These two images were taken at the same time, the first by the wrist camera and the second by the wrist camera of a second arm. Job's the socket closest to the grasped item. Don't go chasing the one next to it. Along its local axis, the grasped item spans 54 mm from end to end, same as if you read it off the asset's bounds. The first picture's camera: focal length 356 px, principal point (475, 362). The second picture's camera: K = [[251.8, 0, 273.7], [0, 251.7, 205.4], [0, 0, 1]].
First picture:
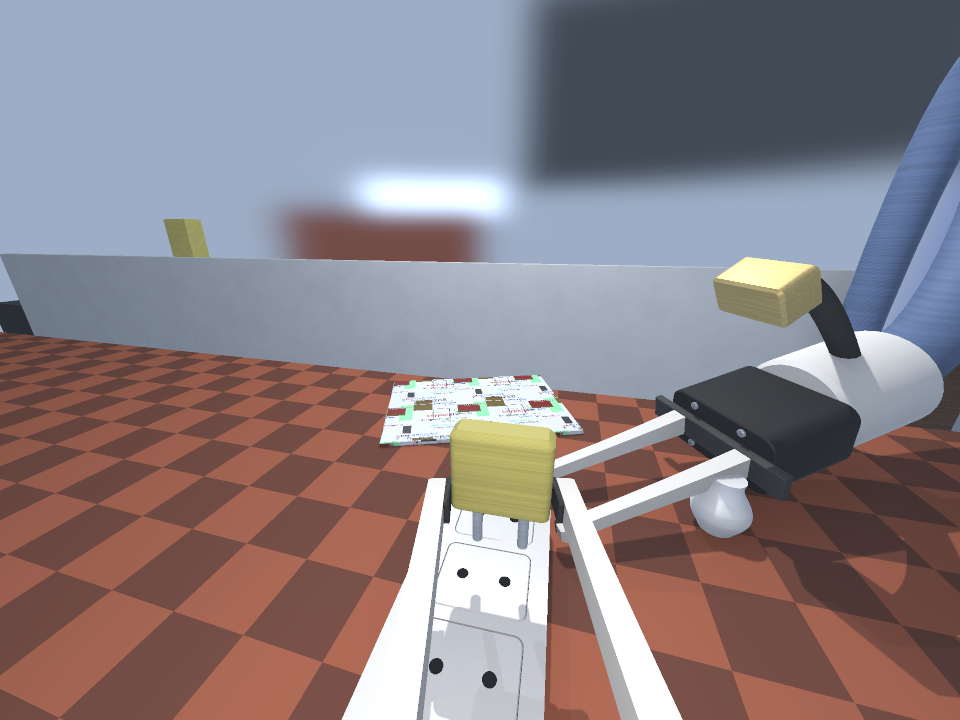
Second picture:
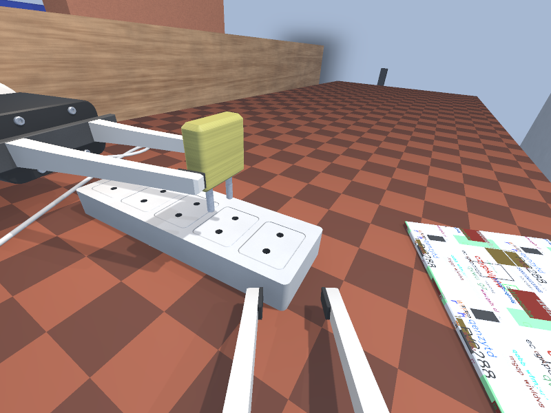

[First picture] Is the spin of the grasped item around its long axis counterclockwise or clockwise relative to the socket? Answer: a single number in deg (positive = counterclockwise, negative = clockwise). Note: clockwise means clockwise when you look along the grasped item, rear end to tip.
0

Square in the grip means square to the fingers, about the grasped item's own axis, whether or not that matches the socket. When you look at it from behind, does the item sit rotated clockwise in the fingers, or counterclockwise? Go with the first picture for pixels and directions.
clockwise

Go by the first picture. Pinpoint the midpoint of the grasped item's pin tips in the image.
(499, 542)

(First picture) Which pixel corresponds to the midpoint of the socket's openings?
(483, 577)

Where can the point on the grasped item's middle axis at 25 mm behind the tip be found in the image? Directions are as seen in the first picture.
(501, 493)

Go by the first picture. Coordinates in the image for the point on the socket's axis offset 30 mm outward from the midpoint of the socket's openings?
(484, 523)

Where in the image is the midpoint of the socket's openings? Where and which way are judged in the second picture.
(227, 224)

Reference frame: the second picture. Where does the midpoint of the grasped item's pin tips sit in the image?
(220, 204)

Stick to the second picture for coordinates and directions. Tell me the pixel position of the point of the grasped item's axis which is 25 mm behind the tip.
(218, 168)

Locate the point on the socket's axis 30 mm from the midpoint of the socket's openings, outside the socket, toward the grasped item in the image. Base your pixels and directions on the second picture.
(225, 187)

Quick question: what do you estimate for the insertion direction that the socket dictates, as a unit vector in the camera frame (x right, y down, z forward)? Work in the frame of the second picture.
[-0.06, 0.85, 0.53]

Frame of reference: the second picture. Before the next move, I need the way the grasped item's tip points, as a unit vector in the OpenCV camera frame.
[-0.05, 0.85, 0.53]

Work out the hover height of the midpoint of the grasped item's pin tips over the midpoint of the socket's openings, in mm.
21

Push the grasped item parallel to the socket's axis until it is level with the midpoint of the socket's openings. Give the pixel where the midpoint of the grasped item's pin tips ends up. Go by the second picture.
(222, 229)

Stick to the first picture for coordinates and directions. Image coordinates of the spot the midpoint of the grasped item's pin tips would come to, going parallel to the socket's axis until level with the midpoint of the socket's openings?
(498, 578)

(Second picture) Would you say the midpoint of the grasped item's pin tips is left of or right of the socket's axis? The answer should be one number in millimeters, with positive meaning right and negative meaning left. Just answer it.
-4

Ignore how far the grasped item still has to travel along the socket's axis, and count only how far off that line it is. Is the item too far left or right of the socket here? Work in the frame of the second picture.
left
